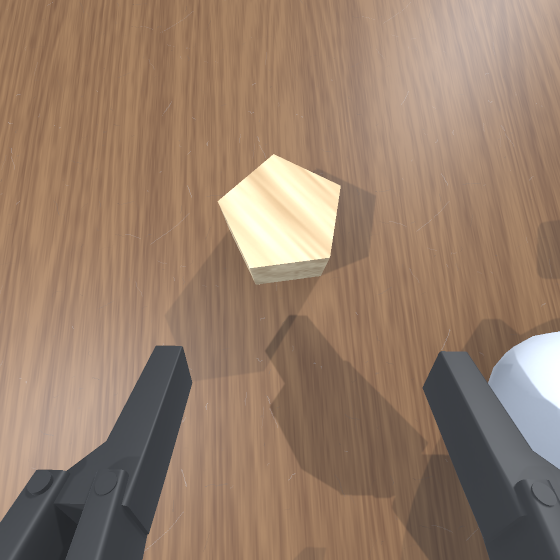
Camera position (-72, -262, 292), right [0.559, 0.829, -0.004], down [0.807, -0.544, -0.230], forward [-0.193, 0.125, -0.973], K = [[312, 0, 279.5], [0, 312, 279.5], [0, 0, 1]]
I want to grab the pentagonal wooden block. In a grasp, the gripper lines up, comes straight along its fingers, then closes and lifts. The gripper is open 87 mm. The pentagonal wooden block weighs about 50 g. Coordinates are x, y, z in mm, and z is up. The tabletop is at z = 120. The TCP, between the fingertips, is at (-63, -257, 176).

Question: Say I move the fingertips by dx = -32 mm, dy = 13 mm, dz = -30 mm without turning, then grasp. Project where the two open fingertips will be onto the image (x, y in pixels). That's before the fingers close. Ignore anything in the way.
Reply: (195, 290) and (377, 293)

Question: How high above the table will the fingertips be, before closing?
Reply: 26 mm

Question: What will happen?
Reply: The fingers miss it, and close on air.
